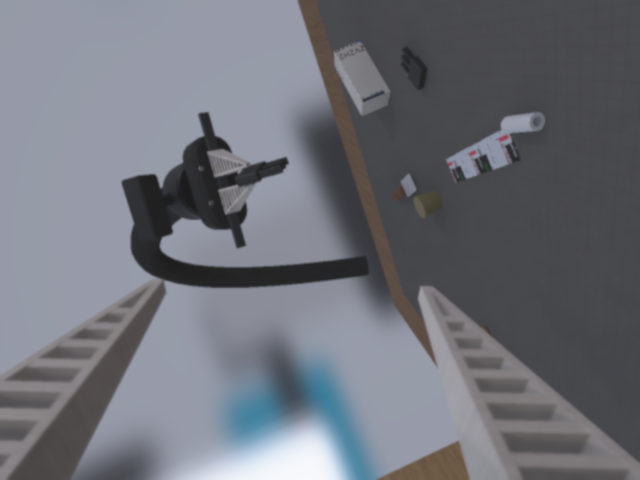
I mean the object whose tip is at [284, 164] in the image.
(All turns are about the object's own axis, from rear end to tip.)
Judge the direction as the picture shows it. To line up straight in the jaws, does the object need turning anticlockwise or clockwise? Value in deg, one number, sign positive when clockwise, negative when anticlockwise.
19
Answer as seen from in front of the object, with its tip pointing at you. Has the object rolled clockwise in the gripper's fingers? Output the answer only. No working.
no
